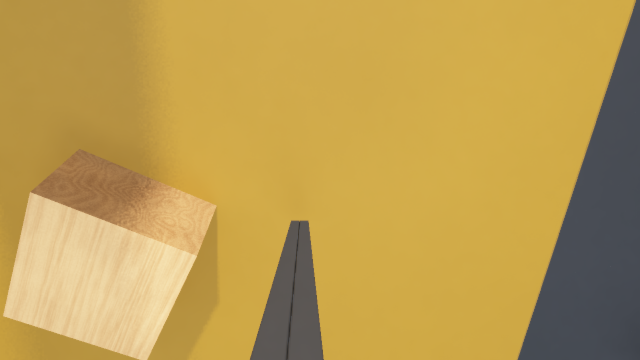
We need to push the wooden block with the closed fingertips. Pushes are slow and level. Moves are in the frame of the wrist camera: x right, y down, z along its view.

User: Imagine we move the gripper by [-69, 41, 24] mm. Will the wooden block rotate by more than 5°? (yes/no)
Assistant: yes
